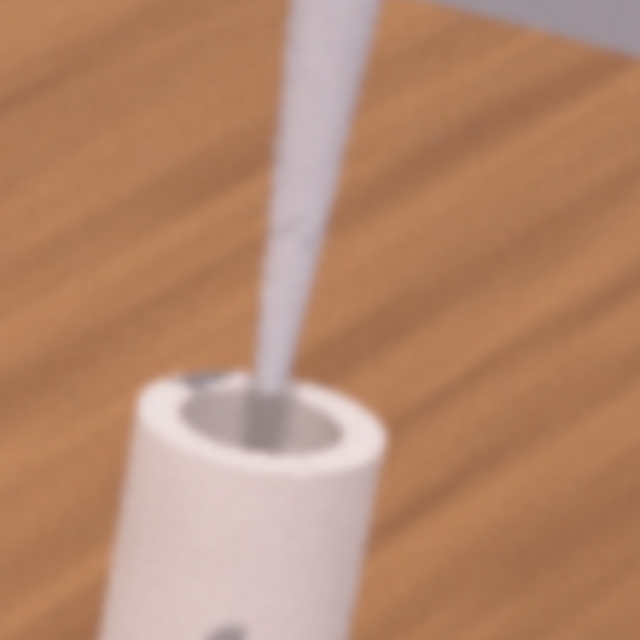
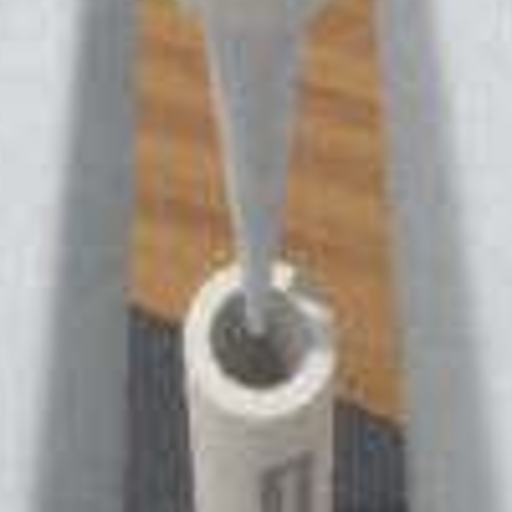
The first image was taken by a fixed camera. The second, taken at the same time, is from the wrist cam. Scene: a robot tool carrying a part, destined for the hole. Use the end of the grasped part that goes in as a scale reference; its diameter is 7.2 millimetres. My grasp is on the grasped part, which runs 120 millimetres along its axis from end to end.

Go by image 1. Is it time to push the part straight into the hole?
Yes. It's lined up and straight, so slide it straight in.
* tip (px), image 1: [269, 387]
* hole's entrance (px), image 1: [260, 421]
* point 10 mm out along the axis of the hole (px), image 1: [293, 234]
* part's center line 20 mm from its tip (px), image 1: [335, 3]
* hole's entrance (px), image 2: [259, 336]
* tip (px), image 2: [258, 325]
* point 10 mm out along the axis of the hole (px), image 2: [258, 270]
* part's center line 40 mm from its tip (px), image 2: [253, 10]
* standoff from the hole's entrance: 2 mm
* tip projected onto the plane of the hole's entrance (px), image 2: [258, 338]
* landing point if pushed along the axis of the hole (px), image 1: [262, 423]
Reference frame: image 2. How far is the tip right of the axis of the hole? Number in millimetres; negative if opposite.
0
